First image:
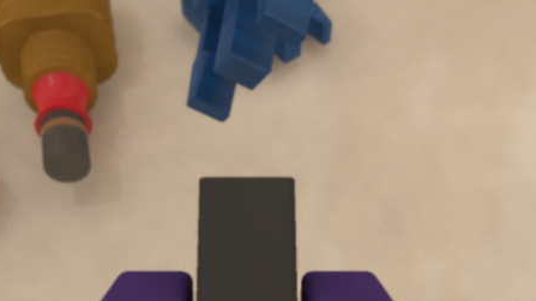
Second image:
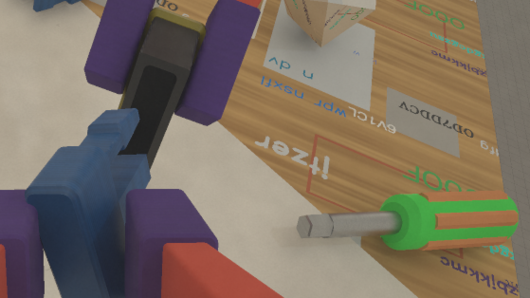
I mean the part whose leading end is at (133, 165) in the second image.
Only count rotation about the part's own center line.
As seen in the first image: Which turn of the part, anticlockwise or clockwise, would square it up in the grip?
anticlockwise
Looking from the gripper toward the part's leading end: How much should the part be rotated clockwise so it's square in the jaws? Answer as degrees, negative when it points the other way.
15
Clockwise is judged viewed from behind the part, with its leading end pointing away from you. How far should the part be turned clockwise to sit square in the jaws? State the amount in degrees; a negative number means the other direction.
15
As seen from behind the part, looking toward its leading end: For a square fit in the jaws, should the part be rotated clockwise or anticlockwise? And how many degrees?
clockwise, 15°
